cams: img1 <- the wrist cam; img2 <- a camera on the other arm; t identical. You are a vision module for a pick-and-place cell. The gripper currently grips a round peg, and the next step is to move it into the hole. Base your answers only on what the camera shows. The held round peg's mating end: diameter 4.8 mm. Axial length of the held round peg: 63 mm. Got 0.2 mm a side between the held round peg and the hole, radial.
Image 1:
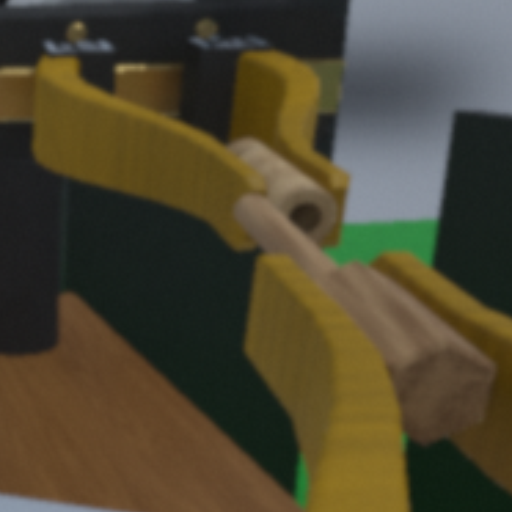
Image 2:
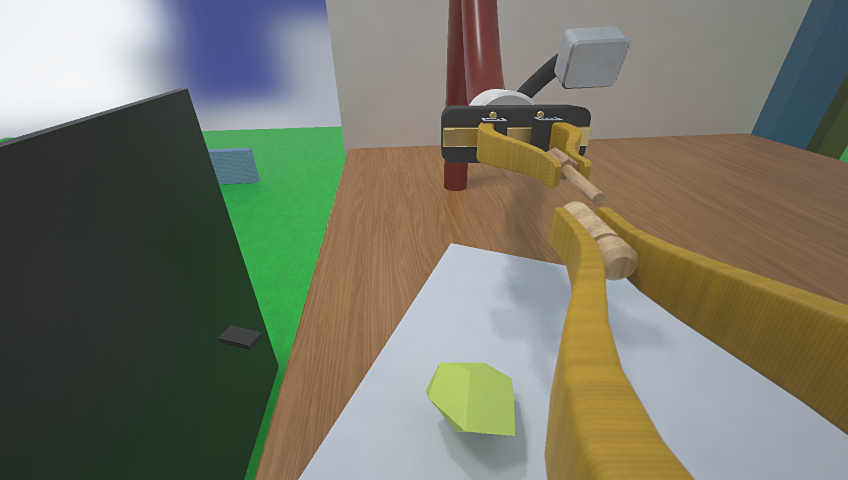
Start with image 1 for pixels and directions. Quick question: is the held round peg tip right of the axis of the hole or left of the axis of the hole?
Left
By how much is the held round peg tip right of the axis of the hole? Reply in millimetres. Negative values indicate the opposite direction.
-10.3
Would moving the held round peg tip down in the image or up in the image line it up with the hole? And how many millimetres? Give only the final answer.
2.9 mm down
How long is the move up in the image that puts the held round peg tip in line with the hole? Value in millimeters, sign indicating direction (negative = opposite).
-2.9
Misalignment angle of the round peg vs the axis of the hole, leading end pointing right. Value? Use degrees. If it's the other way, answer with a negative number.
1
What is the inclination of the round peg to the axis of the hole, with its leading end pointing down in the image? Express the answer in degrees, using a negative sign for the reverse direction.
1
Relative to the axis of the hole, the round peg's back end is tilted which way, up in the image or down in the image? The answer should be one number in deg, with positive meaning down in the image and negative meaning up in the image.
-1
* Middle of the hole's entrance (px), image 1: x=305, y=218
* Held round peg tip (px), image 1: x=251, y=209
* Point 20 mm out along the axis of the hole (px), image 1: x=355, y=260
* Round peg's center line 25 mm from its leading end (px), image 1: x=304, y=263
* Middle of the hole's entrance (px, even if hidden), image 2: x=573, y=214
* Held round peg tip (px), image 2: x=599, y=199
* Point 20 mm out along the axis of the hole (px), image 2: x=556, y=196
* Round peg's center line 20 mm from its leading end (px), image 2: x=580, y=182
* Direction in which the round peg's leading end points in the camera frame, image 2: [-0.07, 0.44, -0.90]
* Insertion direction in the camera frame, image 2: [-0.05, 0.42, -0.90]
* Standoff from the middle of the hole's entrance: 5.9 mm
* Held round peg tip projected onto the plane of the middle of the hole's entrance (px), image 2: x=606, y=205
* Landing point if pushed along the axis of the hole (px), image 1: x=239, y=198
